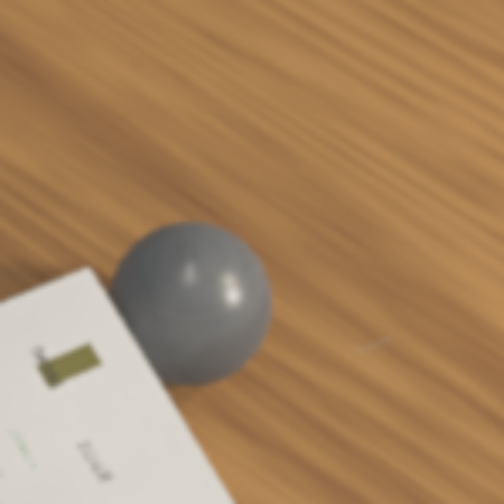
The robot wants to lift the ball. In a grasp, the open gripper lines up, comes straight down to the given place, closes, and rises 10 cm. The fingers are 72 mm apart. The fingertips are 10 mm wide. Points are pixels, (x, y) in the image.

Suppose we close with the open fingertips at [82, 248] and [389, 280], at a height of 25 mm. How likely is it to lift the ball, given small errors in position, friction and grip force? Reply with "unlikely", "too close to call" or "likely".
too close to call
